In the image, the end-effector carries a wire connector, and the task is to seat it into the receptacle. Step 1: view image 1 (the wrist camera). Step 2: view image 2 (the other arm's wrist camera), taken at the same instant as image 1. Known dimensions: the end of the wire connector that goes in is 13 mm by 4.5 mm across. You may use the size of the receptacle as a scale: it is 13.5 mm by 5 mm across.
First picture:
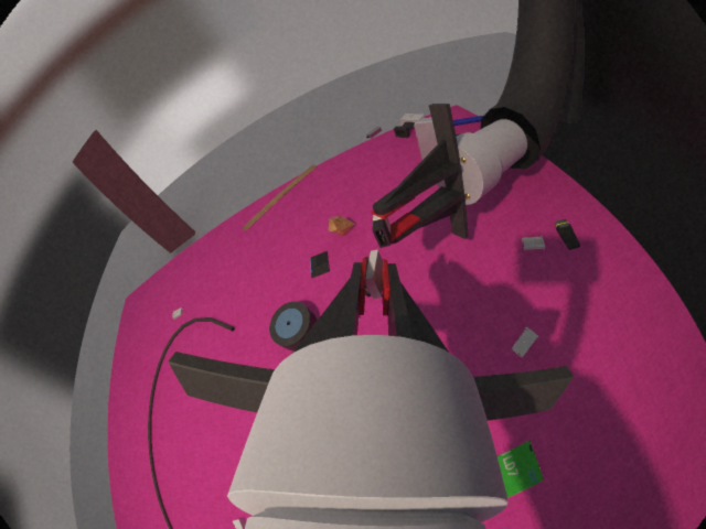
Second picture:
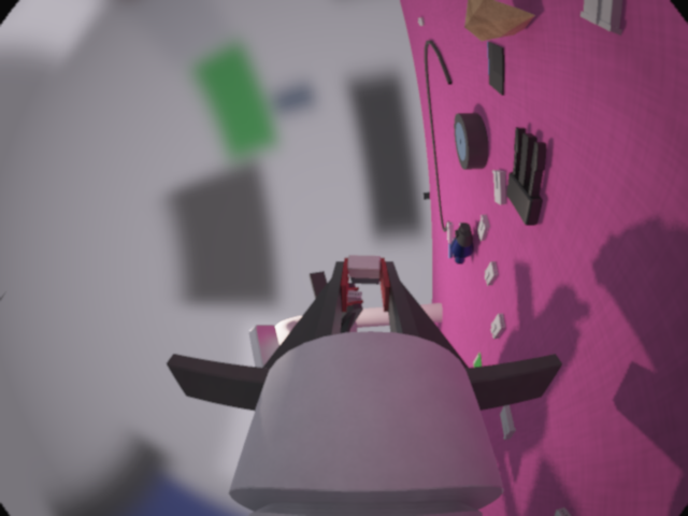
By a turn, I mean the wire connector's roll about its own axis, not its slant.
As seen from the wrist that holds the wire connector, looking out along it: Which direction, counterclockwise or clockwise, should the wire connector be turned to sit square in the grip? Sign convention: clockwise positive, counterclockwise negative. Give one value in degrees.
21
